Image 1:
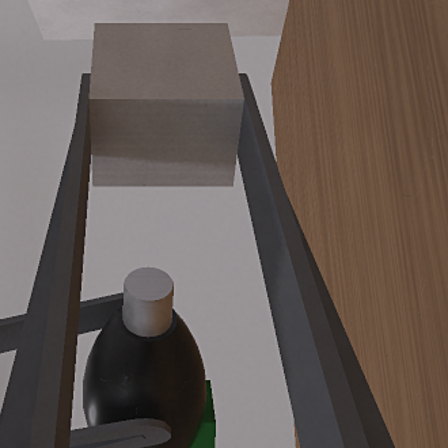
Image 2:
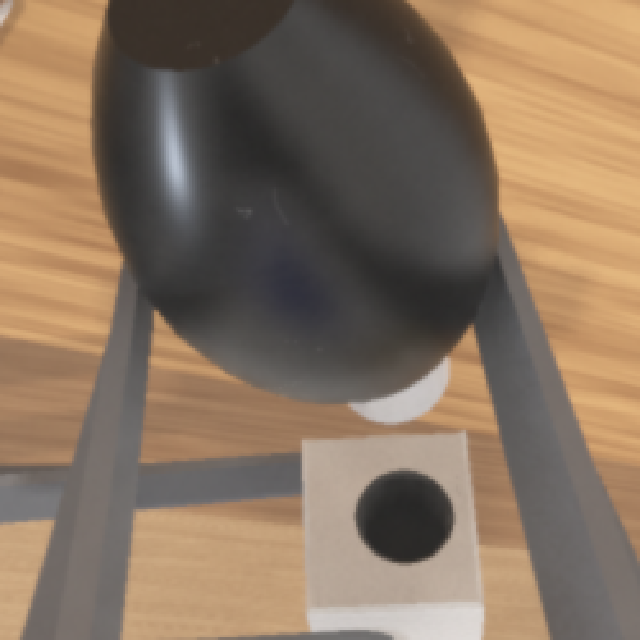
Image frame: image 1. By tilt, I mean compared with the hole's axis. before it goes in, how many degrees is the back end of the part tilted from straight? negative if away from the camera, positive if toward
+11°
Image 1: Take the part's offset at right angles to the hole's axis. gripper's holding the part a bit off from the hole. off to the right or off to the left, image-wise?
to the left
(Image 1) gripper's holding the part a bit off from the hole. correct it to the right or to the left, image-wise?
to the right
